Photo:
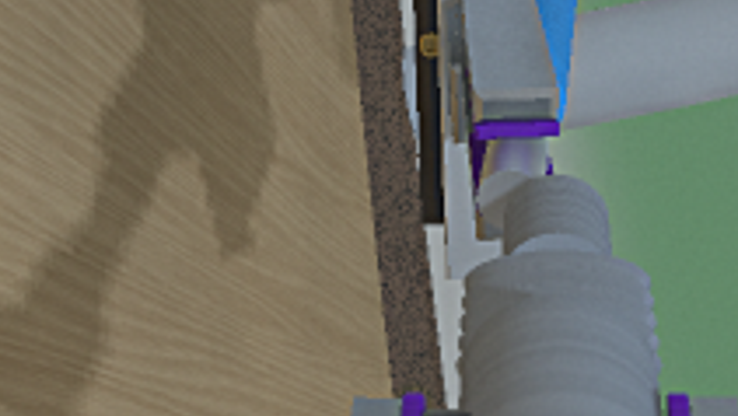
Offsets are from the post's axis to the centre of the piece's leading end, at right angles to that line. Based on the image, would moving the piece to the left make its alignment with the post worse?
No
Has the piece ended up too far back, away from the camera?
Yes
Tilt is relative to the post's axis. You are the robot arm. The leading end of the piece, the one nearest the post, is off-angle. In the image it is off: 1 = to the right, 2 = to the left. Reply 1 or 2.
2
